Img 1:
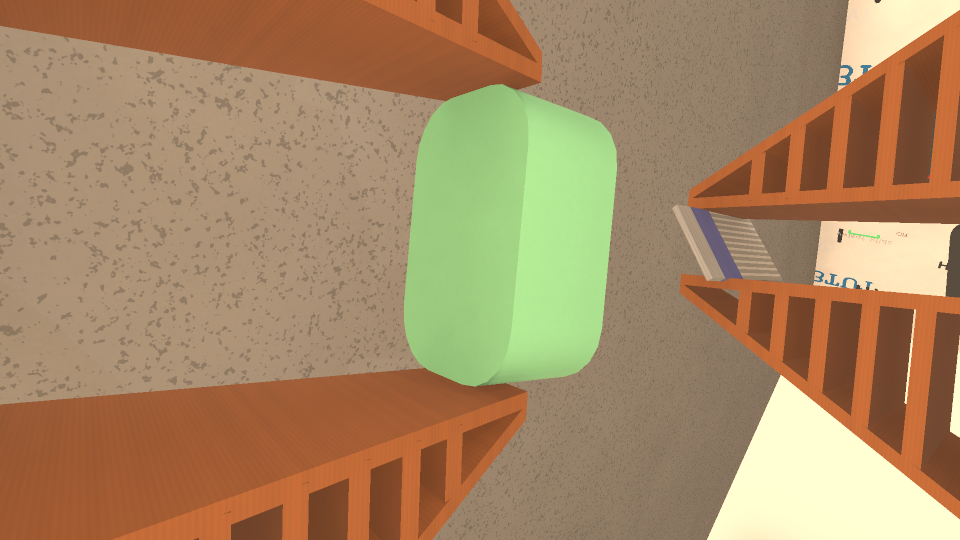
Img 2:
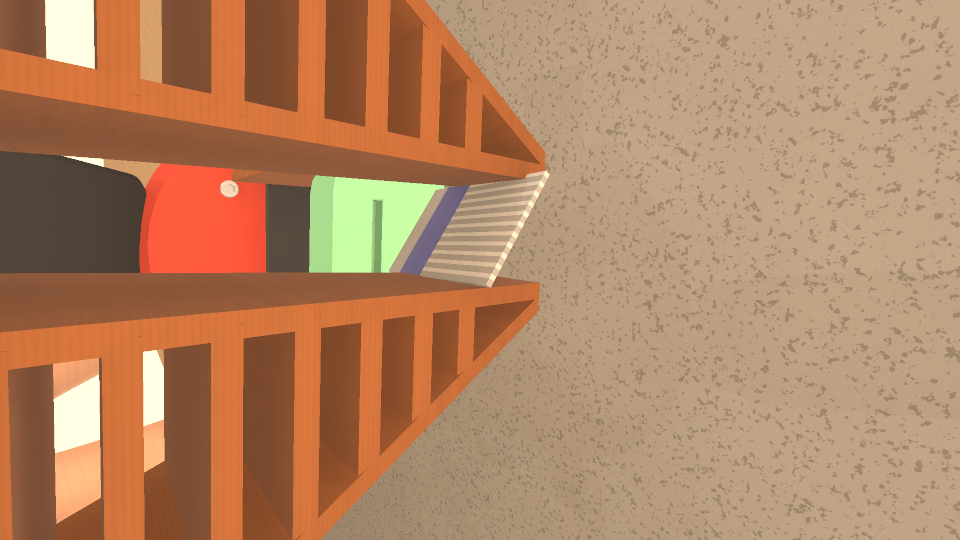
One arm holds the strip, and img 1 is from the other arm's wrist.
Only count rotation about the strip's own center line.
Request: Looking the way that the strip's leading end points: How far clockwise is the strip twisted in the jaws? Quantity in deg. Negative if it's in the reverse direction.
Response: 31
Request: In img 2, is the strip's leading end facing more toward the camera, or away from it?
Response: away
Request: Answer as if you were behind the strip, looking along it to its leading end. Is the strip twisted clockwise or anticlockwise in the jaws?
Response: clockwise
